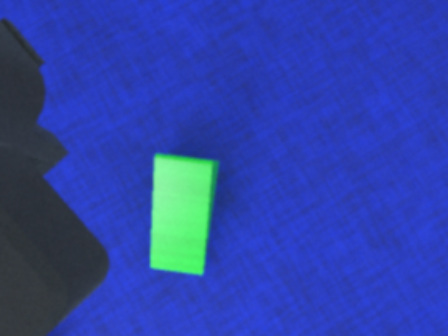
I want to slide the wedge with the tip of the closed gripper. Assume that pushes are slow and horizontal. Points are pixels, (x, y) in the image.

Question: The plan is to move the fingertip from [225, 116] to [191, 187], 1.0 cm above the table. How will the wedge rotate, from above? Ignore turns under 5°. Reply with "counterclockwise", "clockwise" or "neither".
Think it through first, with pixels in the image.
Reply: In the image, it goes mostly down.
The center of mass is at [184, 198].
The push's line passes through the center of mass.
Pushing down, through the center of mass, slides it with almost no turn.
Answer: neither
